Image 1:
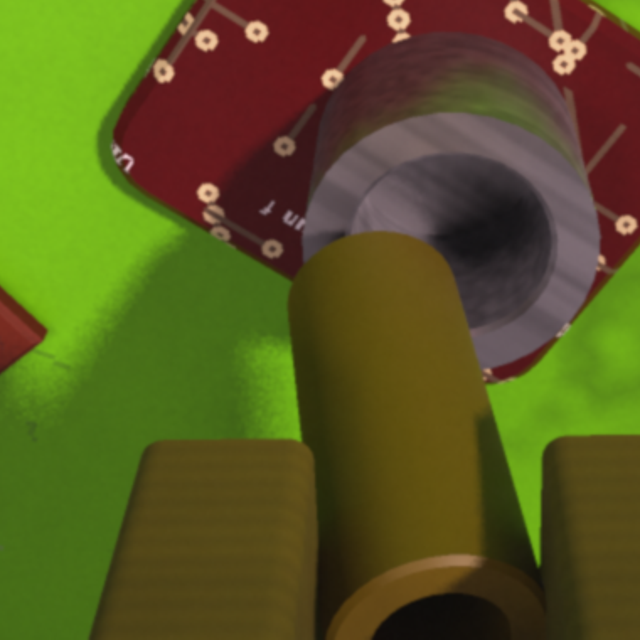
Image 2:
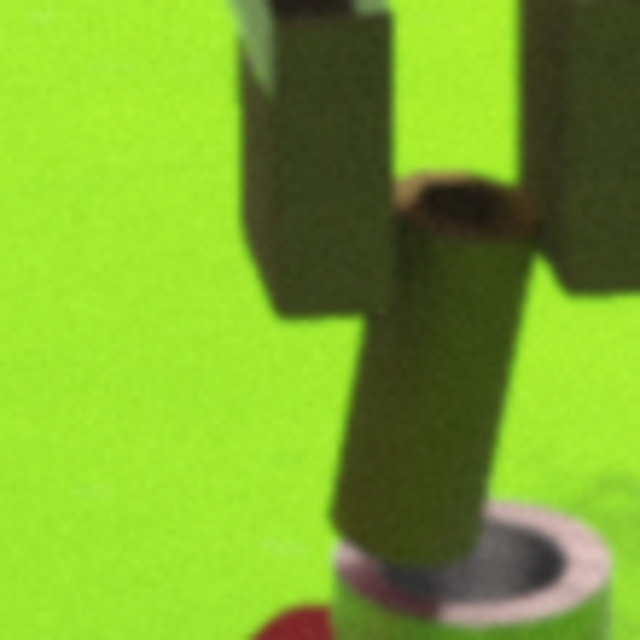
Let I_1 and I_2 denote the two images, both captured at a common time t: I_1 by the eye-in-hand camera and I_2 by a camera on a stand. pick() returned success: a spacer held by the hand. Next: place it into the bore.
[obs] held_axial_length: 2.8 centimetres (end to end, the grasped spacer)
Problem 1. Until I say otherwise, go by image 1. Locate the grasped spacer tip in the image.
(372, 301)

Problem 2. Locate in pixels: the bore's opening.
(451, 248)

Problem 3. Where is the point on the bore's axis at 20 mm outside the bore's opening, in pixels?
(460, 426)

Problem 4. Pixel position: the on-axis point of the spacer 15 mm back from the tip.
(403, 460)

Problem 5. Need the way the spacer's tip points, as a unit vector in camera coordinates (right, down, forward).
[-0.14, -0.45, 0.88]

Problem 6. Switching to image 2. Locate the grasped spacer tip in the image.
(403, 526)

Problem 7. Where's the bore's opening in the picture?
(470, 558)

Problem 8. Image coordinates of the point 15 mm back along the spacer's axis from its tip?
(436, 354)

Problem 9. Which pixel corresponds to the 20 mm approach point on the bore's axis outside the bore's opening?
(470, 320)

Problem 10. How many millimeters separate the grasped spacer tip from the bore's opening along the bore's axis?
4.1 mm

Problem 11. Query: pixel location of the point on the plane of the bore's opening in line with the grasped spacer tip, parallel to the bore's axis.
(403, 574)

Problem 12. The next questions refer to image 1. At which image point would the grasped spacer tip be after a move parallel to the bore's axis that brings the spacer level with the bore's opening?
(374, 269)

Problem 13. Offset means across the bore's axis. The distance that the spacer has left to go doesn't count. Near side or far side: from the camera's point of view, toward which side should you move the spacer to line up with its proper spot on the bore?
Near side

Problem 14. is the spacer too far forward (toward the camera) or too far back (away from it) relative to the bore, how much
too far back, 1.8 mm

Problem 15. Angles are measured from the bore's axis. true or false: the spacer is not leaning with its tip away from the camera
true

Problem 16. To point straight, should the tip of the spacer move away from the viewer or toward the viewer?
away

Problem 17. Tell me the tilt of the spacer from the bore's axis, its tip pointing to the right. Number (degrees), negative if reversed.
-9

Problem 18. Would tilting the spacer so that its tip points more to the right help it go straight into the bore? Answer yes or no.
yes

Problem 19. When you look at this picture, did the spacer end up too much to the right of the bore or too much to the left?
left

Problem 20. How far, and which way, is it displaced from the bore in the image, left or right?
5.5 mm left
